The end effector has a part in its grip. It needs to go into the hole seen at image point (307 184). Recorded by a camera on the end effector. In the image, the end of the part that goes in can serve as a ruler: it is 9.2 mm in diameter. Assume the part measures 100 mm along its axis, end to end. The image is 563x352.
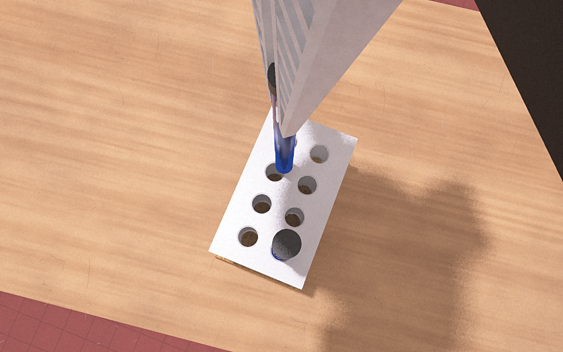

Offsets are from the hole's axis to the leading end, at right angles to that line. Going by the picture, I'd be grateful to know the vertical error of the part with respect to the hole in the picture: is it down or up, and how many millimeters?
Up, 9 mm
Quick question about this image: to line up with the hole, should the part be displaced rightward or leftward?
It should be displaced rightward.
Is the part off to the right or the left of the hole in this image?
The left
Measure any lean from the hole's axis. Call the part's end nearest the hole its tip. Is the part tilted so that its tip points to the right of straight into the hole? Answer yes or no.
yes
